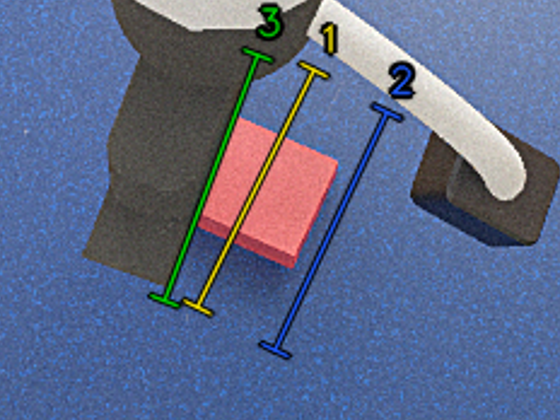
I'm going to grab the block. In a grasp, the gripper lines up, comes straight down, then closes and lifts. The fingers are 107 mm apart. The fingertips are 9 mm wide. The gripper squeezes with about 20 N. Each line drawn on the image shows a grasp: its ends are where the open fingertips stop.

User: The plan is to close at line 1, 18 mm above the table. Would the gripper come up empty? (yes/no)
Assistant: no
